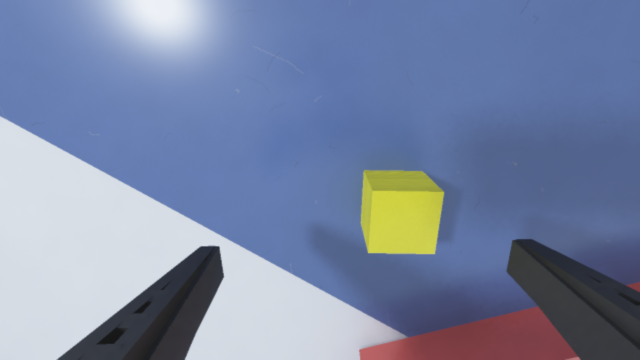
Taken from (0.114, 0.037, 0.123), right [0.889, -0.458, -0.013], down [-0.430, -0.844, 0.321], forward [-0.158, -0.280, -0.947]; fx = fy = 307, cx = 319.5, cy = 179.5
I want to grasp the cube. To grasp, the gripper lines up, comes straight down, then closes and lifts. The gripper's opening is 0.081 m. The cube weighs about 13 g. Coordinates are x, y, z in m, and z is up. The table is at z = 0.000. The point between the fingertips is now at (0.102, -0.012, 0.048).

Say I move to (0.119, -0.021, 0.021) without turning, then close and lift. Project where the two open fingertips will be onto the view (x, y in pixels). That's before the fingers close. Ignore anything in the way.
(296, 220) and (518, 215)

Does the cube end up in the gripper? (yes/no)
yes

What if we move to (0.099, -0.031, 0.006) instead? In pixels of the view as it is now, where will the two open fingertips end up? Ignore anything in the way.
(271, 240) and (459, 236)

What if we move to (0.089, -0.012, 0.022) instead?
(215, 235) and (434, 230)

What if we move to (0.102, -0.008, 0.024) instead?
(238, 214) and (466, 209)

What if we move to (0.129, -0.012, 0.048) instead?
(305, 222) and (608, 215)

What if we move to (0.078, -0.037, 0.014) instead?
(232, 284) and (424, 280)

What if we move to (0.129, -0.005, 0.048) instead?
(293, 200) and (604, 193)
